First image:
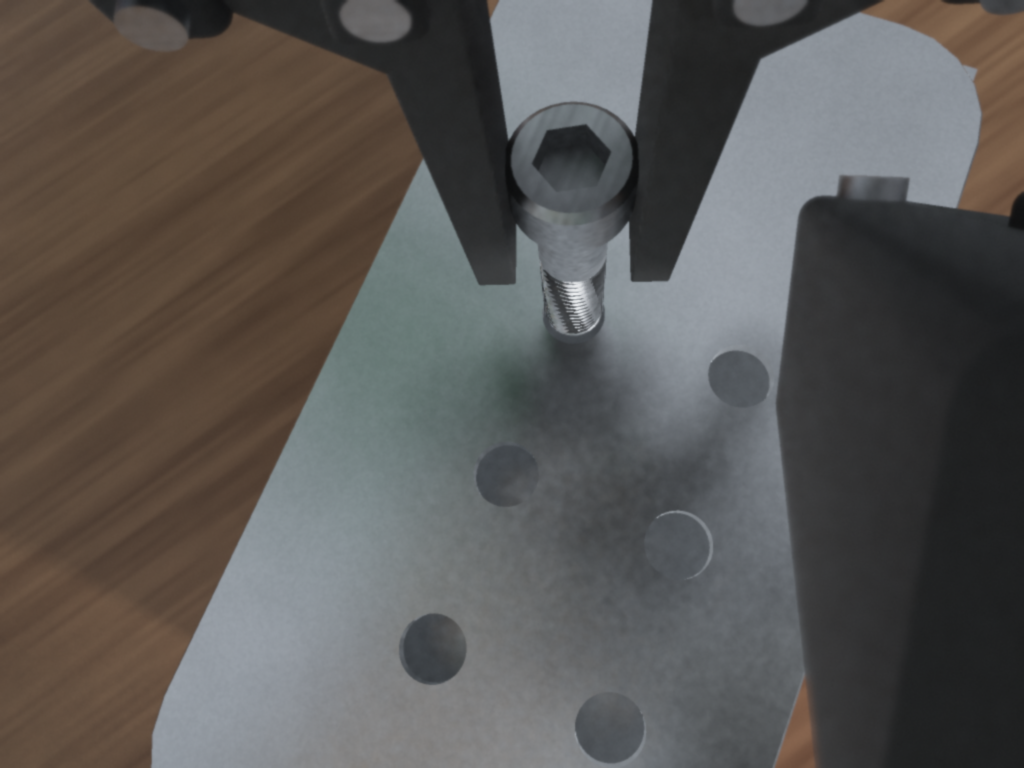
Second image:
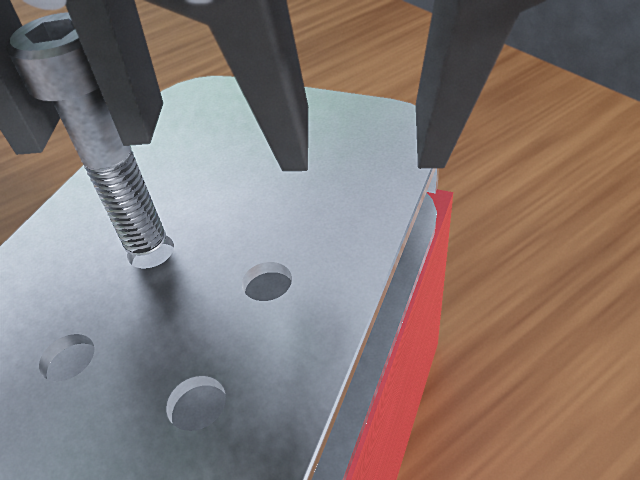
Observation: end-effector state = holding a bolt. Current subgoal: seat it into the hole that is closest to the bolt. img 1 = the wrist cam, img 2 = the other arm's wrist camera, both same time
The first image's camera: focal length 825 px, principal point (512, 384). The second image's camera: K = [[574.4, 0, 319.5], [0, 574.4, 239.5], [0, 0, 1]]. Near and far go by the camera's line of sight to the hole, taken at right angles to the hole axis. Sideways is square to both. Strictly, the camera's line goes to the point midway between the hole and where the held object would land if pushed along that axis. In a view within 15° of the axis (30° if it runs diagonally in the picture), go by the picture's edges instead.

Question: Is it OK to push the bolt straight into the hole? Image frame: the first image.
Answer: Yes. It's lined up and straight, so slide it straight in.
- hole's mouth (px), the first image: (573, 313)
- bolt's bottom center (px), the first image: (573, 309)
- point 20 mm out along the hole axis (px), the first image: (573, 270)
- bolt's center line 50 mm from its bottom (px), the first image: (571, 160)
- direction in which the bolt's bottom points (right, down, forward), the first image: [0.08, 0.25, 0.97]
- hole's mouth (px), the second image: (150, 250)
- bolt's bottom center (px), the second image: (145, 241)
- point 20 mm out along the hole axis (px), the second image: (121, 185)
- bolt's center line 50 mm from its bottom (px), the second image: (53, 34)
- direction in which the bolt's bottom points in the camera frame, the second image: [0.09, 0.69, 0.72]
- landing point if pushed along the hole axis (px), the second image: (150, 252)
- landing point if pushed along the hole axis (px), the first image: (573, 316)
